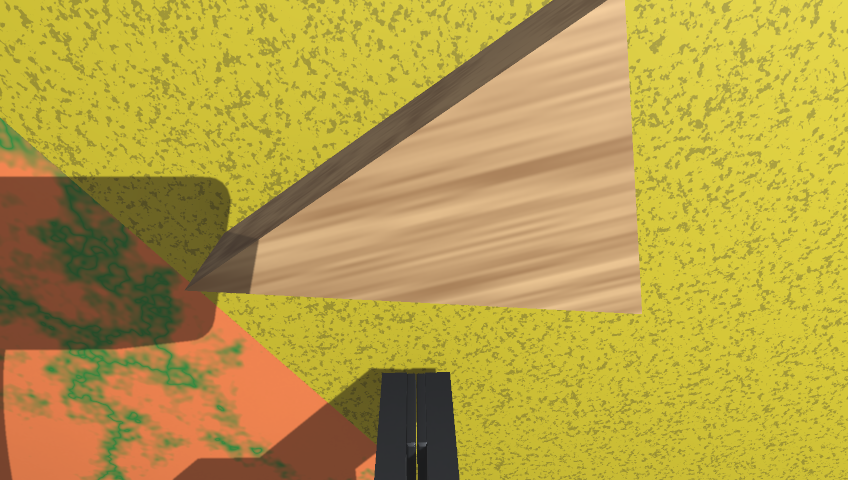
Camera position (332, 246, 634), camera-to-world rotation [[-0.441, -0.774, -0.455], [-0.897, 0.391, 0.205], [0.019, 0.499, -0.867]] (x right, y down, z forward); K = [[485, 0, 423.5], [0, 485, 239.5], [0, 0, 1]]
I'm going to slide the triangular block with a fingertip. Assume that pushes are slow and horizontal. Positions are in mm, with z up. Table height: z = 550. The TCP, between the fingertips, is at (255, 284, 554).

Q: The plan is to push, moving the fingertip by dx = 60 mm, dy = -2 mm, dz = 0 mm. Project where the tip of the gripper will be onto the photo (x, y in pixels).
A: (269, 169)

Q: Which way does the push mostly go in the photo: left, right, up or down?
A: up

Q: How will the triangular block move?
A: It slides, and turns clockwise by about 35° (seen from above).
